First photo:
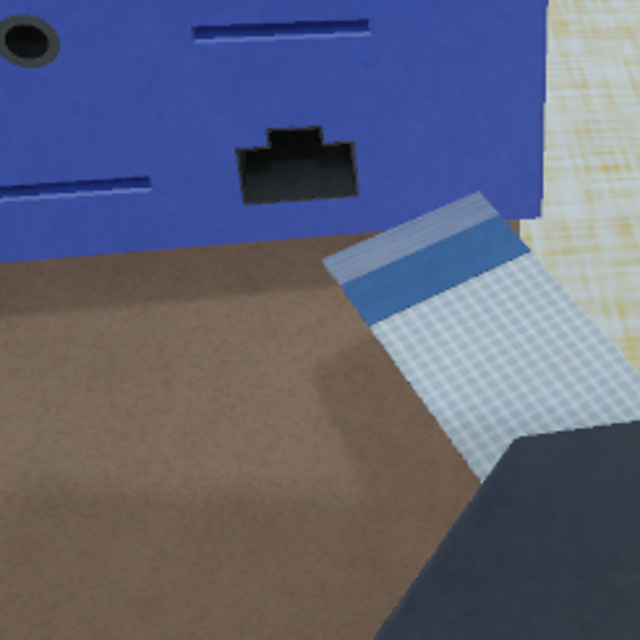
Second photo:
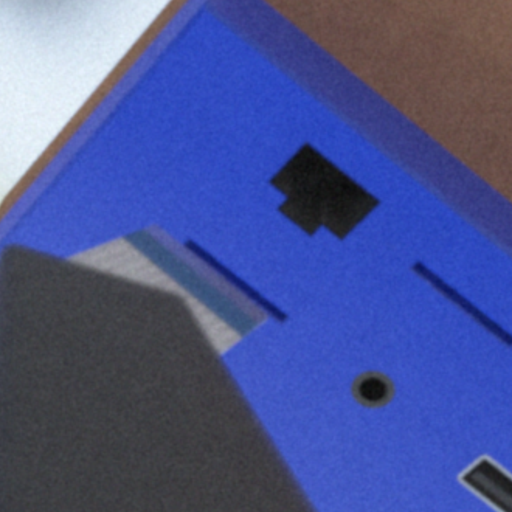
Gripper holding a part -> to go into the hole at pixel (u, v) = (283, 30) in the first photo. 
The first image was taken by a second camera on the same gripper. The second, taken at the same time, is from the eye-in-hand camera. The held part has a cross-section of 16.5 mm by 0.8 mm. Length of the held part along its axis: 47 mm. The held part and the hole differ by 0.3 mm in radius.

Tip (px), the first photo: (403, 227)
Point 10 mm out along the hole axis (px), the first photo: (286, 79)
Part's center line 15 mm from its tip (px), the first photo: (480, 322)
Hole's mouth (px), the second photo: (236, 281)
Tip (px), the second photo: (209, 271)
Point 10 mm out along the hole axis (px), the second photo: (230, 319)
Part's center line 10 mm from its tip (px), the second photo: (179, 288)
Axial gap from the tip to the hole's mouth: 23 mm
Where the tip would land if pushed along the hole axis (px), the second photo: (225, 190)
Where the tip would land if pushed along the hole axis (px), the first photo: (382, 103)
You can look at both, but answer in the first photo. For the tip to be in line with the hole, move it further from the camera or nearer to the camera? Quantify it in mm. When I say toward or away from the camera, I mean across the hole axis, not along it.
Nearer, 10 mm
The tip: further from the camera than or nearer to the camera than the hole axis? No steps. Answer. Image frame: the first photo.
Further
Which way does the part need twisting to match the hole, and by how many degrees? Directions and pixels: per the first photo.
Clockwise, 7°
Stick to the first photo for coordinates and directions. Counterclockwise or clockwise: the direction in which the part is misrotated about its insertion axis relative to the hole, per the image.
counterclockwise
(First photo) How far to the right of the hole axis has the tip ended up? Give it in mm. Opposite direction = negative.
9
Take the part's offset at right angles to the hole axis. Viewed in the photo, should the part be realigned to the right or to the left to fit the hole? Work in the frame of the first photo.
Left
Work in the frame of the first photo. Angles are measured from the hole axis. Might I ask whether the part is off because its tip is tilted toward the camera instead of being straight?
Yes
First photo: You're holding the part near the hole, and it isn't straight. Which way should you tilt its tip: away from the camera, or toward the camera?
away
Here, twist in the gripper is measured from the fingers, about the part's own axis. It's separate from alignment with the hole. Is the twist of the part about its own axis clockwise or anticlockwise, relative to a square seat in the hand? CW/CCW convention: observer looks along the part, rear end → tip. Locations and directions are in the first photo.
Clockwise
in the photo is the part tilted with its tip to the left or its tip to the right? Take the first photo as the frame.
left
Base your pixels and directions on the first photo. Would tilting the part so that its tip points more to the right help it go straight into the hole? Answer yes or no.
yes
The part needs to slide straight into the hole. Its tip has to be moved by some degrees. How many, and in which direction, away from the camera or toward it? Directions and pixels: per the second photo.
14 degrees, toward the camera.
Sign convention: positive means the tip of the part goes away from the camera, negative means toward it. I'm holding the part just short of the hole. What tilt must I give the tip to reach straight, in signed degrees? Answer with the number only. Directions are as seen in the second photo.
-14
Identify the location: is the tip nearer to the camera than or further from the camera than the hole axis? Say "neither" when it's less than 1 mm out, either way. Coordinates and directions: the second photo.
Nearer
